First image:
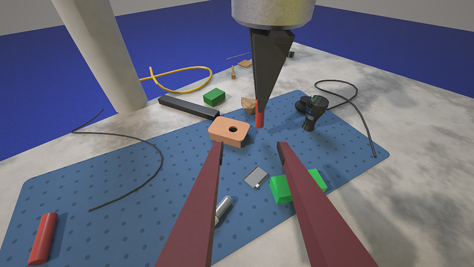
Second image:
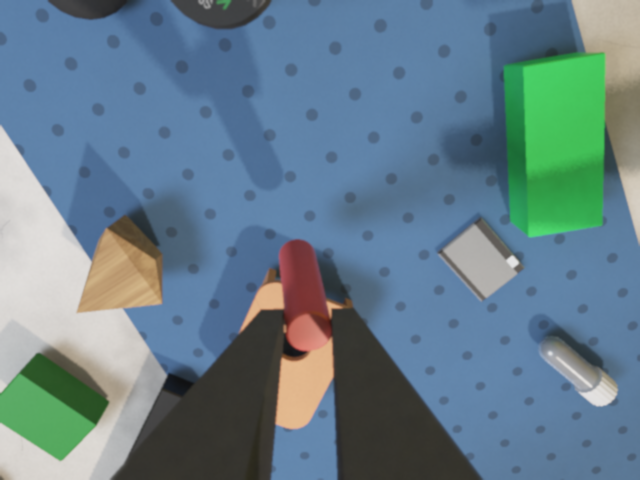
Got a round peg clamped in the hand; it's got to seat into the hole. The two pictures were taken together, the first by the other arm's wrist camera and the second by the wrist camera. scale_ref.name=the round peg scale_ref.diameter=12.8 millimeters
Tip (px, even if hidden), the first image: [259, 125]
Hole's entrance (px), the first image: [233, 129]
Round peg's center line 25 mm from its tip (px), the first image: [259, 114]
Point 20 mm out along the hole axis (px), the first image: [232, 119]
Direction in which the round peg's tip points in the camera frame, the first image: [0.08, 0.62, 0.78]
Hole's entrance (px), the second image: [293, 346]
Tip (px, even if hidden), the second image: [297, 254]
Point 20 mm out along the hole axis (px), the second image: [292, 375]
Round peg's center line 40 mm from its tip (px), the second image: [306, 315]
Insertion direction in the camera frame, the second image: [-0.02, -0.33, 0.94]
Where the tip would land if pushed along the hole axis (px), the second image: [297, 248]
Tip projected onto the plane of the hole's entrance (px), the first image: [259, 128]
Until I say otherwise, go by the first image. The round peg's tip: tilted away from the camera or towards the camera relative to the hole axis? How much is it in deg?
Away, 5°
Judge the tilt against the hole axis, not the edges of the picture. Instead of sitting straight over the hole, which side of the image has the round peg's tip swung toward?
Right
